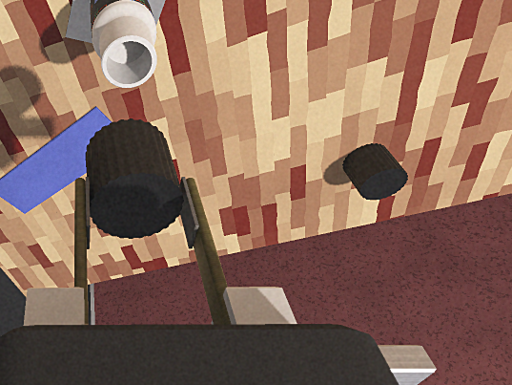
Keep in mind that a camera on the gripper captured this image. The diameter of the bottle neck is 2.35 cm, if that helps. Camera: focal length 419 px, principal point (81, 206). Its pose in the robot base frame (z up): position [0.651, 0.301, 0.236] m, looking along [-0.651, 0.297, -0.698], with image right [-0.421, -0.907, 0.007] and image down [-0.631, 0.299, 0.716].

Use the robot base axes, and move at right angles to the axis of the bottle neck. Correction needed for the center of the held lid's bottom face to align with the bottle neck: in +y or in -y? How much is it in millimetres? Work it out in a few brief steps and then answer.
Move right ≈ 6.3 mm, along [-0.22, -0.98, 0.00]
Move away from the camera ≈ -8.7 mm, along [-0.98, 0.22, 0.00]
y: 6.3 × -0.98 + -8.7 × 0.22 = -8.1 mm
Answer: -y, 8.1 mm
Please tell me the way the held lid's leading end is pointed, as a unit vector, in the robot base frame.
[0.01, 0.03, -1.00]
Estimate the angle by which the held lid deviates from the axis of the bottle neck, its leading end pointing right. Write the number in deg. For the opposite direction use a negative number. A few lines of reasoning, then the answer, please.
Leading end at (126, 153)
20 mm back along its center line: (133, 192)
If it were straight, that would be at (131, 192)
The difference has a component of 2.0 px right
At about 3.1 px/mm, that's 2.0 / 3.1 = 0.6 mm
Its rear end leans asin(0.6 / 20) = 2° that way, so its leading end points left
Answer: -2
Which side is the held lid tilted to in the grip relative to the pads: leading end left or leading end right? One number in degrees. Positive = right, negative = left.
-2
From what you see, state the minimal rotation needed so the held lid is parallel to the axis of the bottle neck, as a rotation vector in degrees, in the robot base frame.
[-2, 1, 0]
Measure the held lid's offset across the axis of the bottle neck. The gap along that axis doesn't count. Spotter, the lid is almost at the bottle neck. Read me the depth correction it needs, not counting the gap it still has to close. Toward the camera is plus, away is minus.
+8.7 mm
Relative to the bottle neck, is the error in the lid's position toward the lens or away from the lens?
Away from the lens
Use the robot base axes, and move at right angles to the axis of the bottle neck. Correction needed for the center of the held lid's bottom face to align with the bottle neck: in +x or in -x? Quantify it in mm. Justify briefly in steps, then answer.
Move right ≈ 6.3 mm, along [-0.22, -0.98, 0.00]
Move away from the camera ≈ -8.7 mm, along [-0.98, 0.22, 0.00]
x: 6.3 × -0.22 + -8.7 × -0.98 = 7.1 mm
Answer: +x, 7.1 mm
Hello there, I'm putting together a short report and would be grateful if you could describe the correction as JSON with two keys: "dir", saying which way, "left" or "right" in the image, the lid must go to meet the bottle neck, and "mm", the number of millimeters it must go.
{"dir": "right", "mm": 6.3}
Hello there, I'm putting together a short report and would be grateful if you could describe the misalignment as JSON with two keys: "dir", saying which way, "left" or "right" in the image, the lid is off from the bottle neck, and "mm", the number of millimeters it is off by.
{"dir": "left", "mm": 6.3}
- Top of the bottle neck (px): (129, 63)
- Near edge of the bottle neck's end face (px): (125, 37)
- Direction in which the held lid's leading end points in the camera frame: [-0.04, -0.71, 0.70]
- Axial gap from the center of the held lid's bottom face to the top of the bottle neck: 47.9 mm
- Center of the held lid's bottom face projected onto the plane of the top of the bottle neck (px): (117, 84)
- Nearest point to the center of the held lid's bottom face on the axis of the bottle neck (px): (141, 130)
